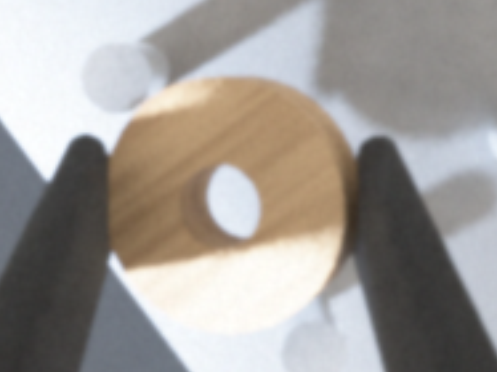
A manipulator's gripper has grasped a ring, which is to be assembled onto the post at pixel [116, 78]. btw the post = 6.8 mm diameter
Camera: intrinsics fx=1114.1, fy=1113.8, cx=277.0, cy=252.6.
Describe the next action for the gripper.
Tilt the ring's back end 20 deg to the right, pivoting on its leading end. Shift the ring 12.3 mm to the left and 11.0 mm toward the top of the picture. Then push it straight on.
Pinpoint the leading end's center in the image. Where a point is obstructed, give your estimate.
(245, 197)
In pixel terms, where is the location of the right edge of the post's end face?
(151, 78)
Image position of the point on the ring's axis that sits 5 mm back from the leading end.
(227, 204)
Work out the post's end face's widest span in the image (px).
73 px
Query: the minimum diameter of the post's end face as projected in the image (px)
70 px
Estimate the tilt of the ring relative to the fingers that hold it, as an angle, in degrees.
23 deg
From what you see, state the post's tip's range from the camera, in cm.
10.9 cm
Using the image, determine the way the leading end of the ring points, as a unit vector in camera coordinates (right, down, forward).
[0.30, -0.16, 0.94]
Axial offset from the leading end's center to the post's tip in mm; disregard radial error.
Hard to tell when looking along the axis: about 0 to 6 mm. A look from the side would settle it.
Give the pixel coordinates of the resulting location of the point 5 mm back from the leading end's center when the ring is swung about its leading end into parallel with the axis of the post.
(246, 205)
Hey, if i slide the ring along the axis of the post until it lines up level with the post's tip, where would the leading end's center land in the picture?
(245, 192)
